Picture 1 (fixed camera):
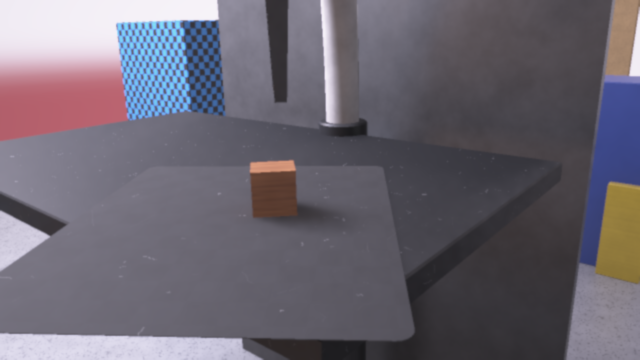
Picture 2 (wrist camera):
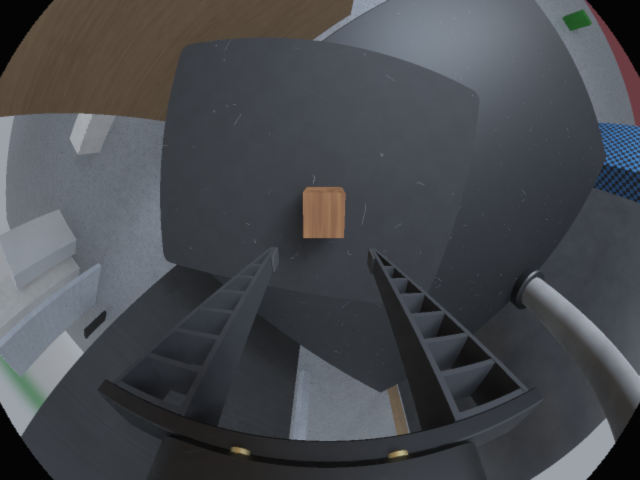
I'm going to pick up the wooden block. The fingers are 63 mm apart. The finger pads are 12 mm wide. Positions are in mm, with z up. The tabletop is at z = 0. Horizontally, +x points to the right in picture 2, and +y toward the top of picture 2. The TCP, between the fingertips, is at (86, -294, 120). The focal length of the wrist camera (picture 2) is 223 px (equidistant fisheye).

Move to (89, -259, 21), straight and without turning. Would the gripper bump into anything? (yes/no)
no

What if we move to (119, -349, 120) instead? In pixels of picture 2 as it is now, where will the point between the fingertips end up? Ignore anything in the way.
(362, 317)

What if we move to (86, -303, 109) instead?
(323, 261)

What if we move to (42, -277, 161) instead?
(240, 257)

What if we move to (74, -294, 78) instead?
(309, 235)
